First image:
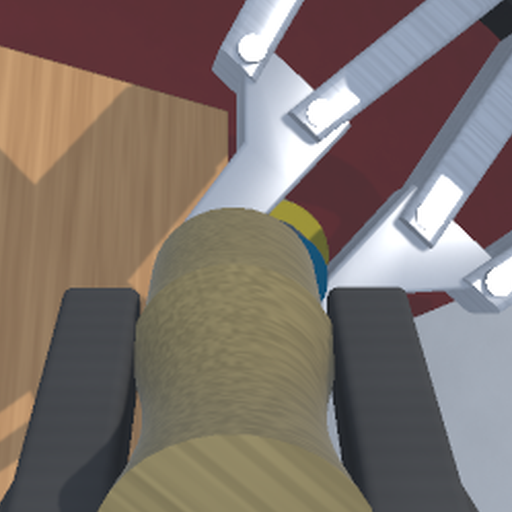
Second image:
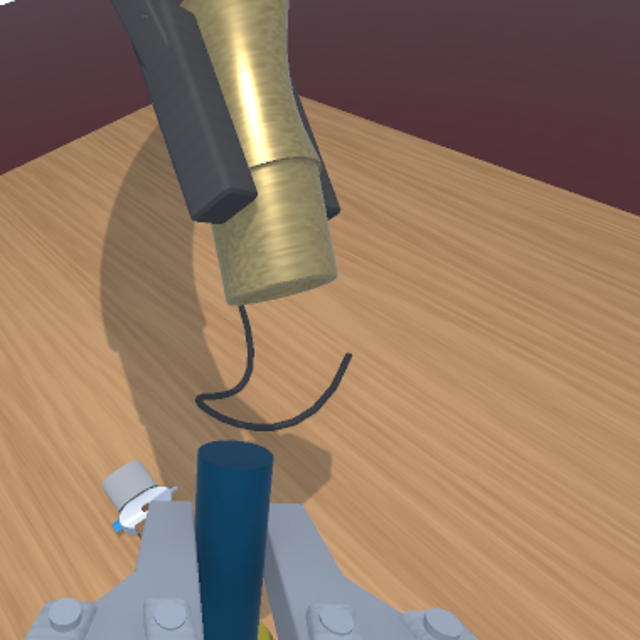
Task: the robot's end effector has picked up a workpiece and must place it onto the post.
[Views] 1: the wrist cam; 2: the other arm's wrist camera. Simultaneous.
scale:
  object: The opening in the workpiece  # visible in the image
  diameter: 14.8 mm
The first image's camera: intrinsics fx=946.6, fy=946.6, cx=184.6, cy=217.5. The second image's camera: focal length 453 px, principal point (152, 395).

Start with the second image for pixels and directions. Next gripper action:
Swing the workpiece's tail end 15° right and 10° to the near side, pivoting on its leading end. Shift the workpiece 0.57 cm left and 0.39 cm to the near side. Then push it straight on.
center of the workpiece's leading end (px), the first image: (233, 283)
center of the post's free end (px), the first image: (280, 278)
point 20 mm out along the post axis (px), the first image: (286, 295)
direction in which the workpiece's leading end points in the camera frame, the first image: [0.04, -0.34, 0.94]
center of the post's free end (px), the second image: (235, 453)
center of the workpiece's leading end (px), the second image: (280, 292)
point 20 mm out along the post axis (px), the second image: (242, 343)
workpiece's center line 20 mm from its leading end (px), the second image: (258, 174)
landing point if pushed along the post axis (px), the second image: (267, 448)
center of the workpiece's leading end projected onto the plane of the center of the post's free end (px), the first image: (235, 261)
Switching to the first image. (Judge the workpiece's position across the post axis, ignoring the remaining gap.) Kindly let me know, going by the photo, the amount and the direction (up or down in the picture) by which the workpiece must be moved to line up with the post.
Down, 2.5 mm
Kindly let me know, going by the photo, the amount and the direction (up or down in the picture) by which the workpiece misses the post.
Up, 2.5 mm
